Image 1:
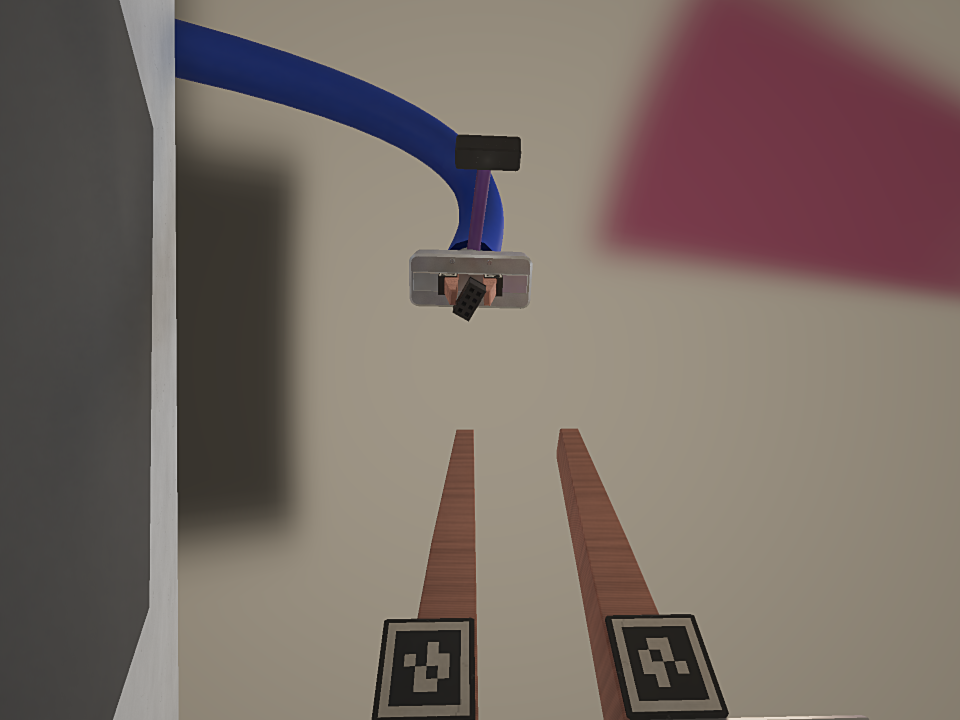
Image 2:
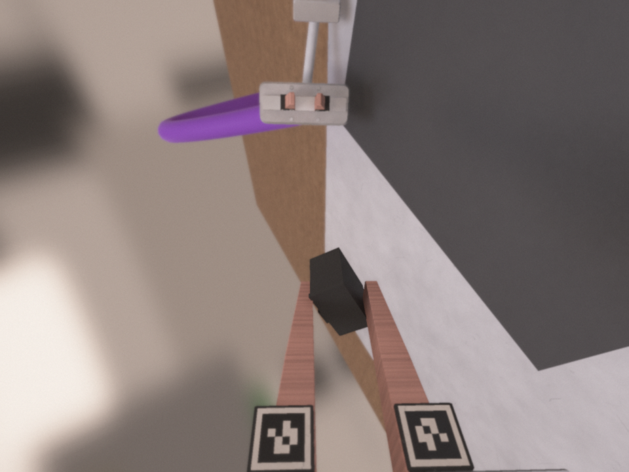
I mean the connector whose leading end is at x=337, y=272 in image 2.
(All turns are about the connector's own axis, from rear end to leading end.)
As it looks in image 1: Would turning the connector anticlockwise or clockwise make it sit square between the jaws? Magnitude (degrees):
Anticlockwise, 28 deg
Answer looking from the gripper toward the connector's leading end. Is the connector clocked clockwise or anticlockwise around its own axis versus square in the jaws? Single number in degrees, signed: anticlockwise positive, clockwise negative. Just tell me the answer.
28
